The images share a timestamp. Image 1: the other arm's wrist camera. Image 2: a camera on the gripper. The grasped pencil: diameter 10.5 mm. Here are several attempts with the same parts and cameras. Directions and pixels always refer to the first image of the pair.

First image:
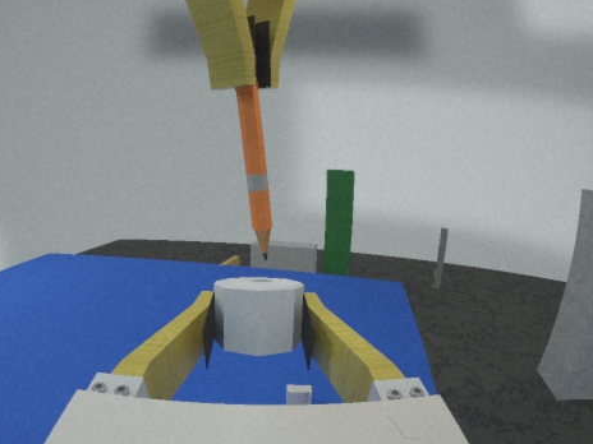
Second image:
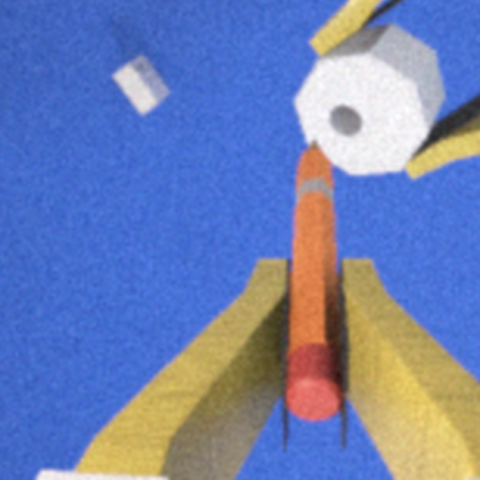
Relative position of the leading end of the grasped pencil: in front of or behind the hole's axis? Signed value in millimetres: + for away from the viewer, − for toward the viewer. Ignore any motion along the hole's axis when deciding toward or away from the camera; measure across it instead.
7.6

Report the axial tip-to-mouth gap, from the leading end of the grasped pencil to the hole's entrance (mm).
10.4 mm

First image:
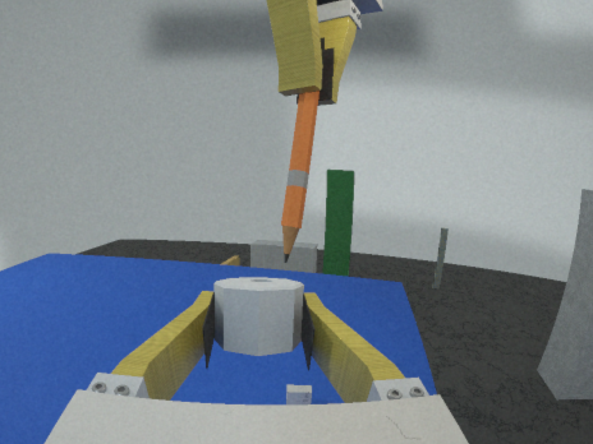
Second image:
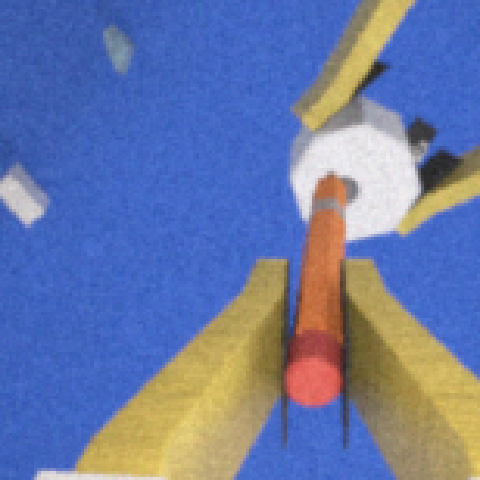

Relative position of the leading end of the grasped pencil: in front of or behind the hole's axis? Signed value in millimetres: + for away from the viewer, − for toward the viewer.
-3.4

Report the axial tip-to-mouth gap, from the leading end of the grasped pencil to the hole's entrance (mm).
9.9 mm

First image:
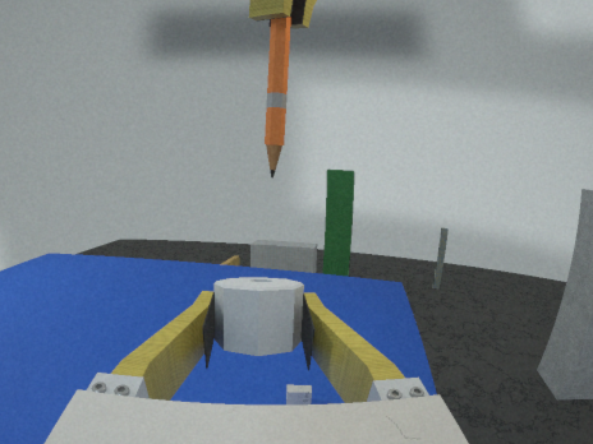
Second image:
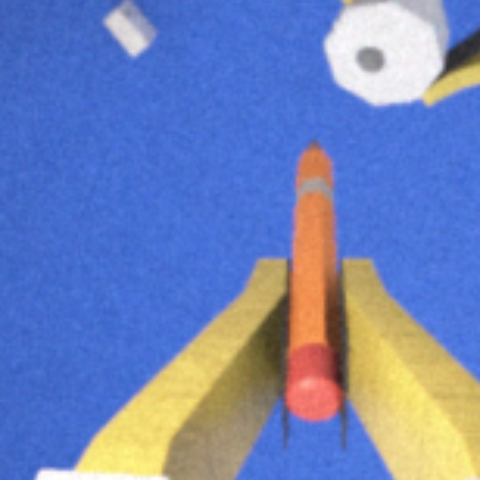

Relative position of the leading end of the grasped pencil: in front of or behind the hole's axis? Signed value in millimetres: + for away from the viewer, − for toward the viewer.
7.2

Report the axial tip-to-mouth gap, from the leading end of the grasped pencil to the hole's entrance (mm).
56.1 mm

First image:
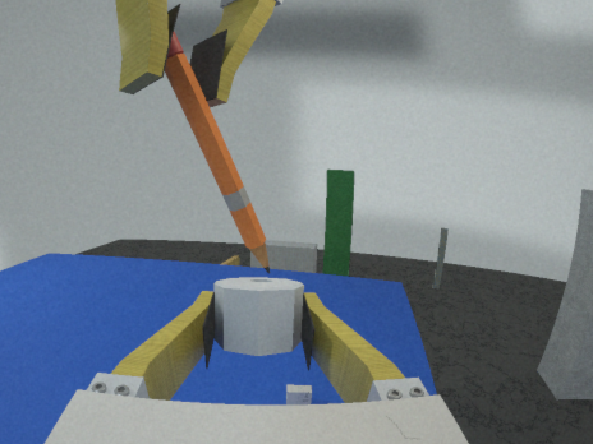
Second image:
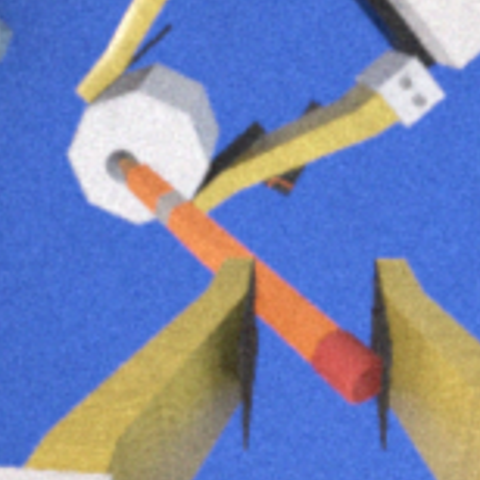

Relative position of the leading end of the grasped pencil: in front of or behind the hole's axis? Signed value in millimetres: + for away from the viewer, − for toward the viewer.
-3.1

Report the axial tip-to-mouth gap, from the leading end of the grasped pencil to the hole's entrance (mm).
4.4 mm

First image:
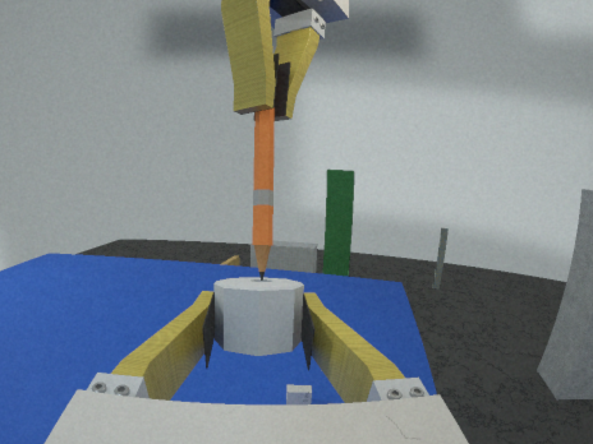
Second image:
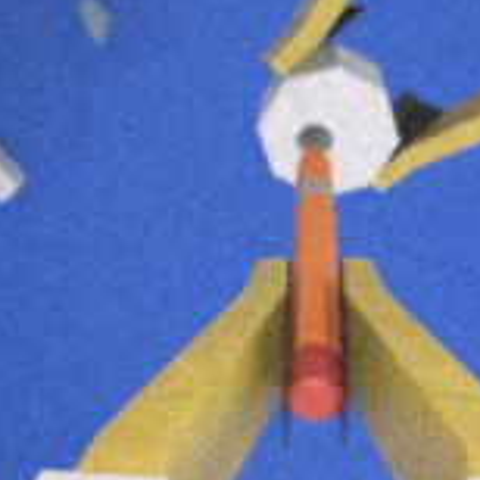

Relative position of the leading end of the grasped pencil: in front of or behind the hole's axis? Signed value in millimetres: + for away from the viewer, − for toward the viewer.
0.0

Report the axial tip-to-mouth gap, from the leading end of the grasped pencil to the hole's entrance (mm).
0.1 mm

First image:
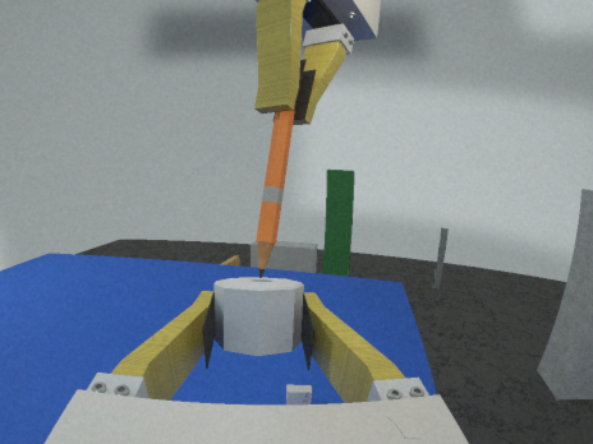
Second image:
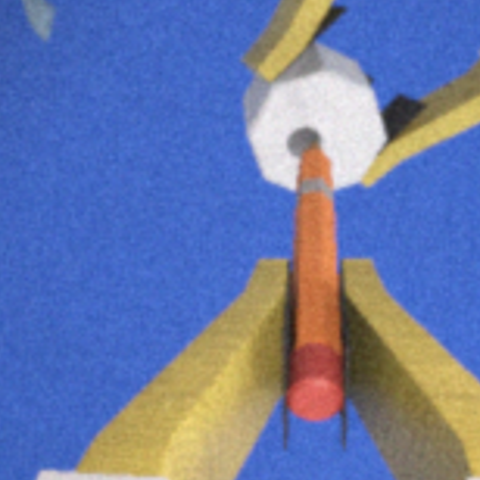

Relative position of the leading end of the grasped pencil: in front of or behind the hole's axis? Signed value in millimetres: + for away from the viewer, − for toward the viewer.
-3.4

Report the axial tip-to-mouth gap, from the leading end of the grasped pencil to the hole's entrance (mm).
1.8 mm
